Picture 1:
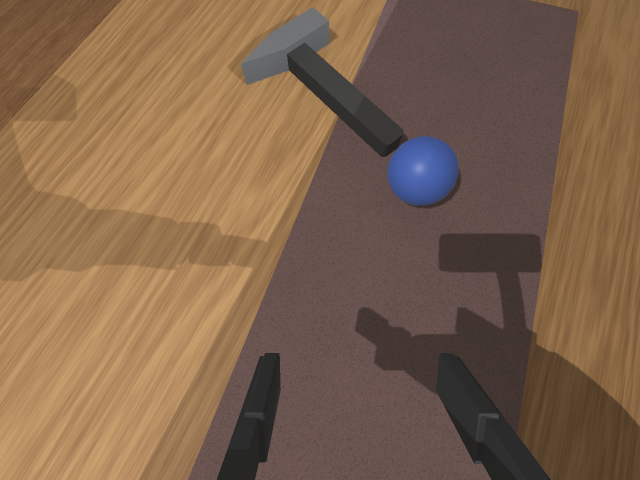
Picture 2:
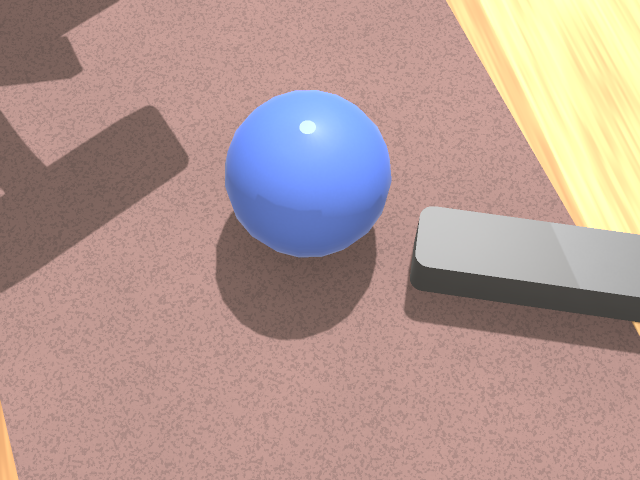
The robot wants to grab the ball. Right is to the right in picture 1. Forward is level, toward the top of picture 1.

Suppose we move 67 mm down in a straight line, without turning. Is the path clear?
Yes.
